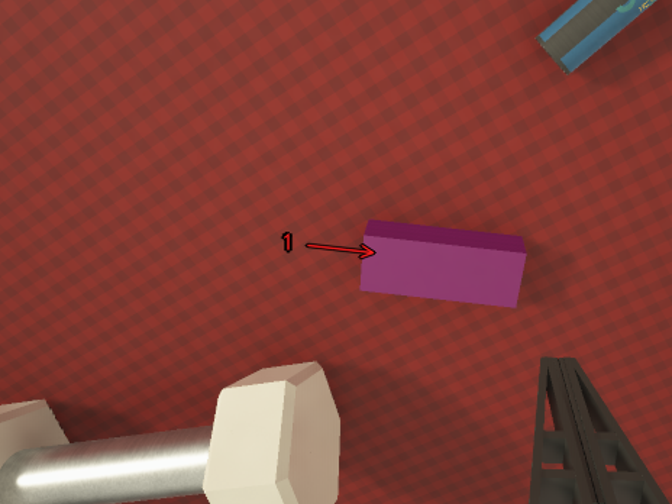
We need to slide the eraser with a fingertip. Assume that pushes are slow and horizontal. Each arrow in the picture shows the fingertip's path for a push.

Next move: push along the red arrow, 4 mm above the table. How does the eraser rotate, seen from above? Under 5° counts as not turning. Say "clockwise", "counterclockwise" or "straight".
straight
